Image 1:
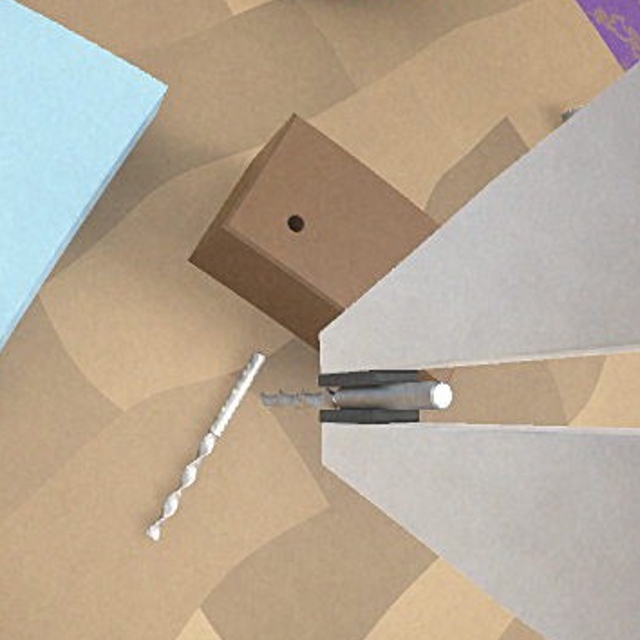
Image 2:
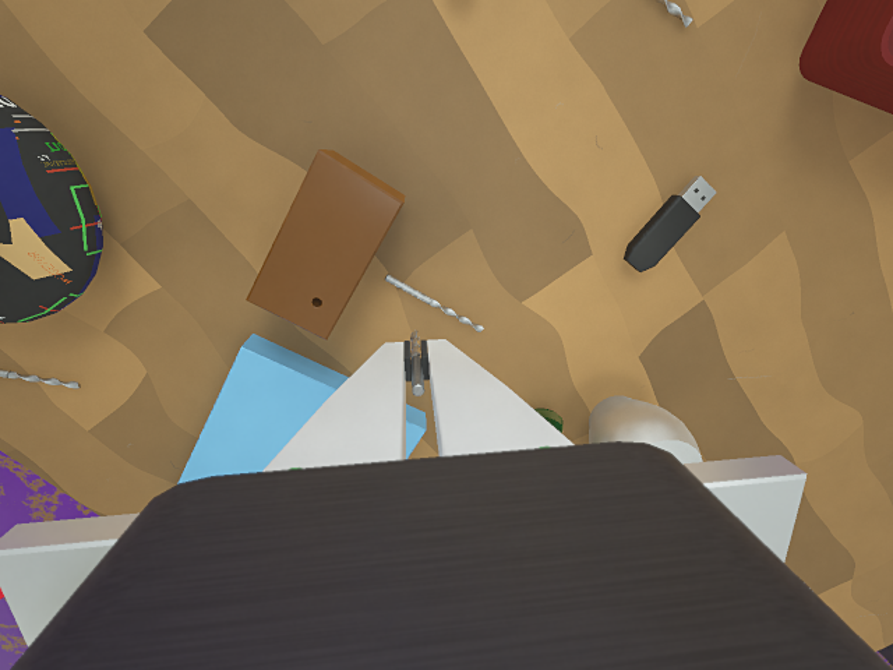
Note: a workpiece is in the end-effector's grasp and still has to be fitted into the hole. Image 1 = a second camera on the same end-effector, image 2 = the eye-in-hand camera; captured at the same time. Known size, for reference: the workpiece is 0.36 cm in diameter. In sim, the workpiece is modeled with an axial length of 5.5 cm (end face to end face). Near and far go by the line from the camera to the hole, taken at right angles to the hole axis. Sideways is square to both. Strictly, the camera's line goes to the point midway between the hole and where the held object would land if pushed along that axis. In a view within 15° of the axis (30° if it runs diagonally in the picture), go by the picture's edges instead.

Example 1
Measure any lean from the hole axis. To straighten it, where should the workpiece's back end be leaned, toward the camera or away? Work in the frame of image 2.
It should be leaned away from the camera.

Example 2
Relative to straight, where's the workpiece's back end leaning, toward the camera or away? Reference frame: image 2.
It's leaning toward the camera.

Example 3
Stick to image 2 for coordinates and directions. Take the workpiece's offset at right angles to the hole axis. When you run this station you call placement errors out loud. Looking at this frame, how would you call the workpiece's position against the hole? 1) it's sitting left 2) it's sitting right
2
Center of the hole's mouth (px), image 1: [296, 223]
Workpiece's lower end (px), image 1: [264, 399]
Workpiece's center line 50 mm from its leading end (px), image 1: [419, 396]
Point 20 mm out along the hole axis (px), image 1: [334, 195]
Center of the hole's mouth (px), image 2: [316, 302]
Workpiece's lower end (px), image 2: [414, 333]
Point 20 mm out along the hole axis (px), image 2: [305, 319]
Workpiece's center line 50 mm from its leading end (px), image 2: [417, 383]
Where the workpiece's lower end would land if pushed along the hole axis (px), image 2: [414, 325]
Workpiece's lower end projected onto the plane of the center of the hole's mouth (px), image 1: [251, 400]

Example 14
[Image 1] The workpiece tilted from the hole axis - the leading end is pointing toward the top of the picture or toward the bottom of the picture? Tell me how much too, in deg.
Up, 2°

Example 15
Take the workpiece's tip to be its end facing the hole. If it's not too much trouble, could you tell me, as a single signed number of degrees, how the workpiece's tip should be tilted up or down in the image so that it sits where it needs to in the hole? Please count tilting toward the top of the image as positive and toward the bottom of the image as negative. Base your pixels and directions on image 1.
-2°
